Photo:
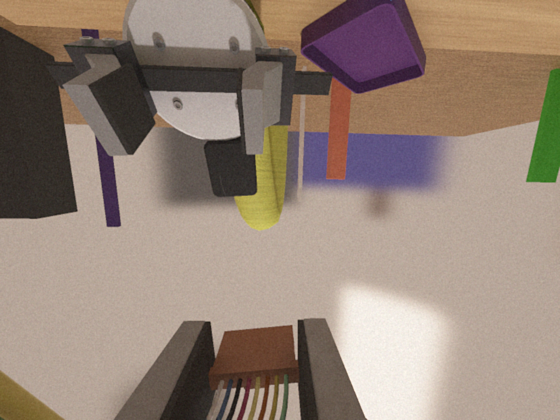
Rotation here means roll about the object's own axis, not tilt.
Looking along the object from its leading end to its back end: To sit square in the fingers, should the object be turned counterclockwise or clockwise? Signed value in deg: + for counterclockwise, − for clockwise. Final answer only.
5
